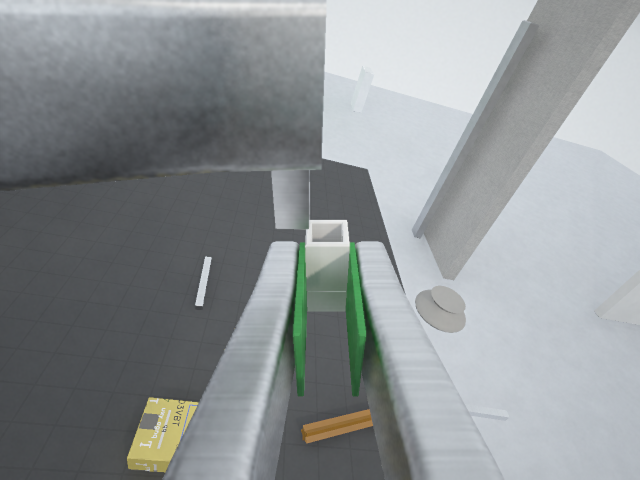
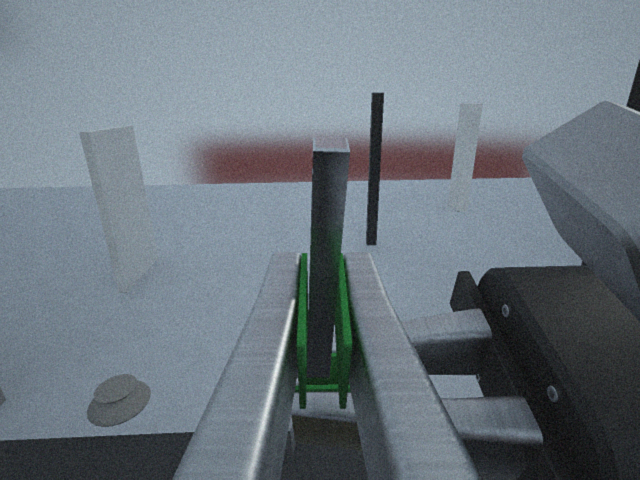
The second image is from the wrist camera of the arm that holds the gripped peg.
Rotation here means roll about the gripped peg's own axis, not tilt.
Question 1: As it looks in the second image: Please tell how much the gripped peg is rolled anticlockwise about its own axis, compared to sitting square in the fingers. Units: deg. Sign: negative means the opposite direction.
0

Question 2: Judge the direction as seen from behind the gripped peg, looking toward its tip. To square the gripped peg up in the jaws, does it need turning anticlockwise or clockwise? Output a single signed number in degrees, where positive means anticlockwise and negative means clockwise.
0

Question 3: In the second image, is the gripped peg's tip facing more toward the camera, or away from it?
away
